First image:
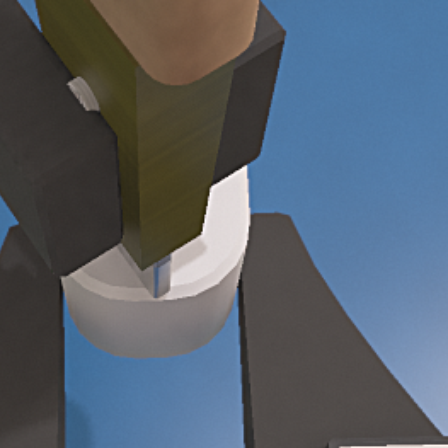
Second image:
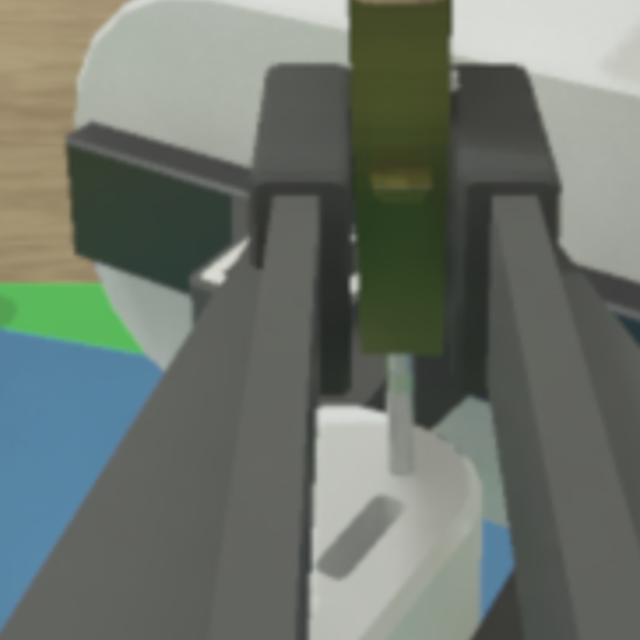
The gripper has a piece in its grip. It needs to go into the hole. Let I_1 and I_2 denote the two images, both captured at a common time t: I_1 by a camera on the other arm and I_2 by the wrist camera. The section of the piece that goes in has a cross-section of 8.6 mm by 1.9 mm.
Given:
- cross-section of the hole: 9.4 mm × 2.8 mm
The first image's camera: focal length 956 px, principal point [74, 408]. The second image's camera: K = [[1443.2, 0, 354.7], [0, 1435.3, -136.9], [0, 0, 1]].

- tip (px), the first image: [139, 262]
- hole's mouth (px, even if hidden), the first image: [108, 167]
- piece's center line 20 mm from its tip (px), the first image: [135, 152]
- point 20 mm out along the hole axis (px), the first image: [97, 43]
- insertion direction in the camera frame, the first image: [0.08, 0.25, 0.96]
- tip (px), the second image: [399, 440]
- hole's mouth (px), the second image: [361, 535]
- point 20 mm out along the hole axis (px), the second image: [361, 289]
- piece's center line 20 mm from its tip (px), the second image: [398, 215]
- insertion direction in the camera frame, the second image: [0.00, 0.97, 0.25]
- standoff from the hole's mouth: 0 mm
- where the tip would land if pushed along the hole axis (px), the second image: [399, 442]
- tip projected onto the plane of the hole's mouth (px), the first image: [139, 263]
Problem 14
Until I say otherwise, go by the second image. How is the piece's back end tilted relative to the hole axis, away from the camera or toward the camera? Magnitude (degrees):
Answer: toward, 1°
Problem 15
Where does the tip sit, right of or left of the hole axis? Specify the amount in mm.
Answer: right, 3 mm
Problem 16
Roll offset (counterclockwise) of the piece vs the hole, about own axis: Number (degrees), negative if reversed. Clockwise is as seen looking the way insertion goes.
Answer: 32
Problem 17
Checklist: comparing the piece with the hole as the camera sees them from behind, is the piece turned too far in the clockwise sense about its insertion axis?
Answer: No
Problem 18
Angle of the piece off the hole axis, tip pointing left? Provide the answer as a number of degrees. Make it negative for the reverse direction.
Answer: -1
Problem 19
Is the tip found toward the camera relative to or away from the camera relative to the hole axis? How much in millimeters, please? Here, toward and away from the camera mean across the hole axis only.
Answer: away, 11 mm
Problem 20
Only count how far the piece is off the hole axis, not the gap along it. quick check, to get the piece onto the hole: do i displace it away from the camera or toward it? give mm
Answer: toward the camera, 11 mm
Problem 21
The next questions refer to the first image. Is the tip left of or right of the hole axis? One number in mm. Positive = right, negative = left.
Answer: 2
